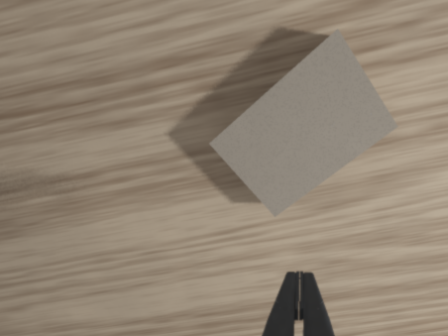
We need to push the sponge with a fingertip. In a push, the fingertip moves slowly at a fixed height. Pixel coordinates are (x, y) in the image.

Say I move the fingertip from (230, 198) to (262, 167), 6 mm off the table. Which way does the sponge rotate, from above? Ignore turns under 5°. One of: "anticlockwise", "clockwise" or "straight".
straight
